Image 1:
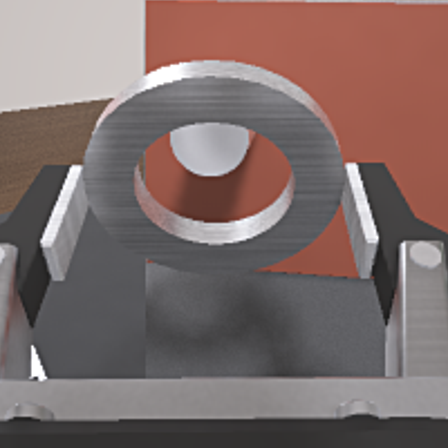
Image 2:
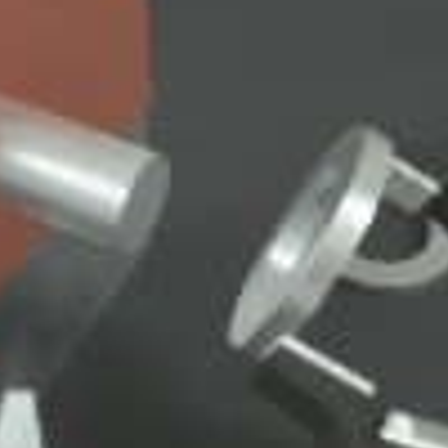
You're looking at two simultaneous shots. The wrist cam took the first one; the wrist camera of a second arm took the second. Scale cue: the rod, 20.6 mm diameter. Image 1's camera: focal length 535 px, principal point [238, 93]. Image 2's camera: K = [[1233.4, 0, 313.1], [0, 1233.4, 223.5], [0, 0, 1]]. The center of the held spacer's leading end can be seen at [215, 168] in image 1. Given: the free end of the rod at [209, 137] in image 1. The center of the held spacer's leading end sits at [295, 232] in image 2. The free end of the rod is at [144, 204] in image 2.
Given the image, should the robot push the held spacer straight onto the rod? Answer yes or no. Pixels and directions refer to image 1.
No. Swing the held spacer's back end 7 degrees to the left and 25 degrees toward the top of the picture, pivoting on its leading end. Shift the held spacer 7 mm to the left. Then slide it straight on.
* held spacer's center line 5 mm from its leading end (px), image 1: [214, 184]
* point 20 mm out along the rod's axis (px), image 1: [193, 156]
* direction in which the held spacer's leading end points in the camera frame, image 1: [0.00, -0.53, 0.85]
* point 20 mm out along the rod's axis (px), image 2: [235, 239]
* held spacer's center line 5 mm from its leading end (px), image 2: [317, 245]
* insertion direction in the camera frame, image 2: [-0.91, -0.34, 0.22]
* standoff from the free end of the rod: 30 mm
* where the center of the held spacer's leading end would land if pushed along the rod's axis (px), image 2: [160, 181]
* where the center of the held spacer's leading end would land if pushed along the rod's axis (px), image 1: [234, 138]
